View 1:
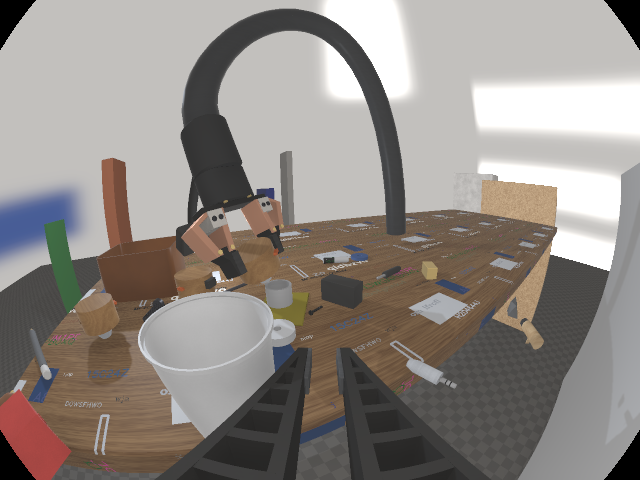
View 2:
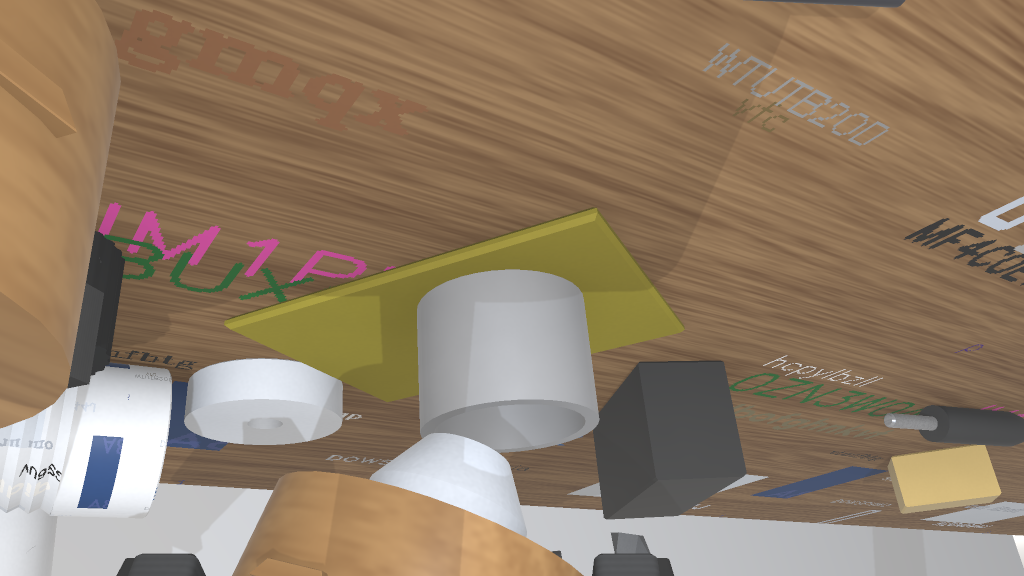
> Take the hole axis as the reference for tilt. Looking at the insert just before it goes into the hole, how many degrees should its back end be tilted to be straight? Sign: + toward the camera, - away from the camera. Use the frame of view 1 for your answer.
-13°
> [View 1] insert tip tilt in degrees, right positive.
19
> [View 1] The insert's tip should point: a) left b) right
a
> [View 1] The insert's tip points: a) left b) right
b
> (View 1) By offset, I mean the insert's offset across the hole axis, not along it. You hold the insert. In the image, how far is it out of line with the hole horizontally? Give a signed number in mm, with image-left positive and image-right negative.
+13.3 mm
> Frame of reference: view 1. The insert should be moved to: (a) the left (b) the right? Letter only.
b
